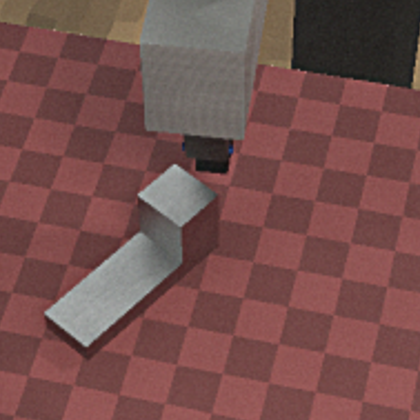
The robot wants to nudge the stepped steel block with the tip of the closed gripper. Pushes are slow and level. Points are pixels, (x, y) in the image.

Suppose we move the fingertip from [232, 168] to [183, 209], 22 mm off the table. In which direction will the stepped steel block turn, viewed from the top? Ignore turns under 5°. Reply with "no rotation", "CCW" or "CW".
no rotation
